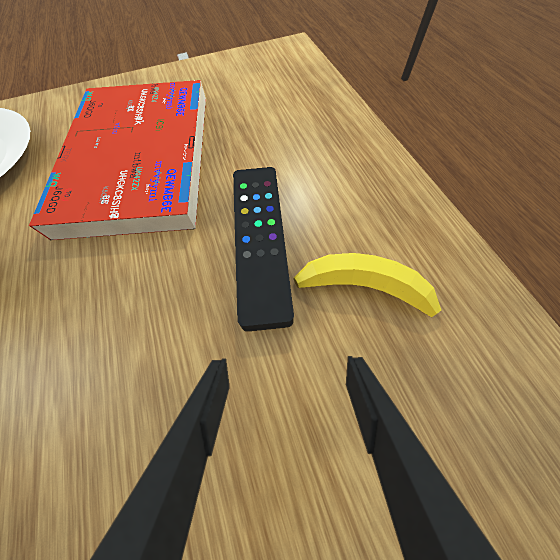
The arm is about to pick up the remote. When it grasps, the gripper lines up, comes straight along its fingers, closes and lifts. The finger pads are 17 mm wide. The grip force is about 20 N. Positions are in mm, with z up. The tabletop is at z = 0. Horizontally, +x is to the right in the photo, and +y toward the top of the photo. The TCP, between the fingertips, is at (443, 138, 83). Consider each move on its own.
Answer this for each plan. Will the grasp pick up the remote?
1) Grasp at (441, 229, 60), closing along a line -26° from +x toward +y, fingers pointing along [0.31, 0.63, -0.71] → No
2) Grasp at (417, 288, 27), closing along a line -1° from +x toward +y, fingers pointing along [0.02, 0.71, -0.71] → No
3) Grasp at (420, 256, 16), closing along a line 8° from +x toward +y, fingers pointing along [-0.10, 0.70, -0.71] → Yes
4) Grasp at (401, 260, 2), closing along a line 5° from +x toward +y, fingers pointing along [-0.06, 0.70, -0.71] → No
